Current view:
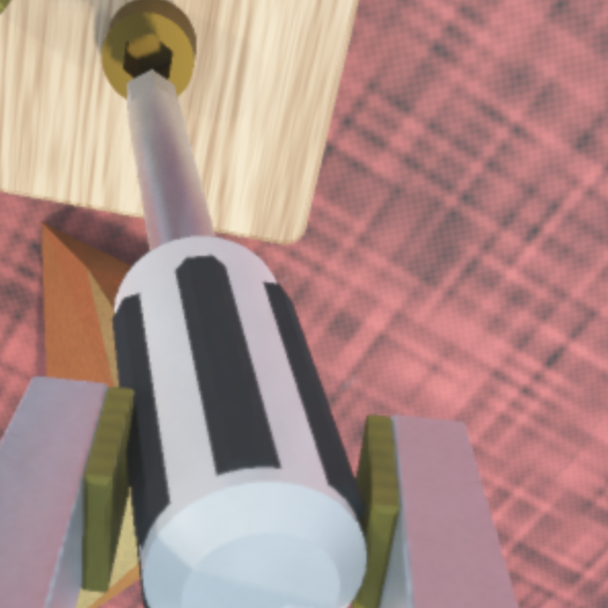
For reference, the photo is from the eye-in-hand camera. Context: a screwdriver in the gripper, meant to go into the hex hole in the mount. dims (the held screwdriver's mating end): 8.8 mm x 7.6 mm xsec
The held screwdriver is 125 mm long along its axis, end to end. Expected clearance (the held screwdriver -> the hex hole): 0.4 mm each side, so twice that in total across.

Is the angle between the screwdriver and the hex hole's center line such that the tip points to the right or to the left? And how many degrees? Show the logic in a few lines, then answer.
Tip at [150, 95]
50 mm back along its center line: [178, 222]
If it were straight, that would be at [123, 215]
The difference has a component of 54.9 px to the right
At about 7.58 px/mm, that's 54.9 / 7.58 = 7.2 mm
Its tail end leans asin(7.2 / 50) = 8° that way, so its tip points to the left
So: Left, 8 deg

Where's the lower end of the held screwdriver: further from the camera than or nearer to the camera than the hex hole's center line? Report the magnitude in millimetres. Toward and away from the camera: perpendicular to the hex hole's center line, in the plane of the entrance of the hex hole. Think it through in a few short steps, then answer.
Tip at [150, 95], hex hole at [147, 60]
Gap along the axis ≈ 15.4 mm
Pushed straight in, it lands at [156, 67]
Its miss has a component of 3.9 px further from the camera
Scale that way ≈ 5.64 px/mm
Offset = 3.9 / 5.64 = 0.7 mm
So: Further, 0.7 mm

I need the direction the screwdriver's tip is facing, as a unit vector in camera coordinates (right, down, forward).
[-0.17, -0.59, 0.79]

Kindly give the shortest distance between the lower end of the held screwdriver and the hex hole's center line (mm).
1.8 mm
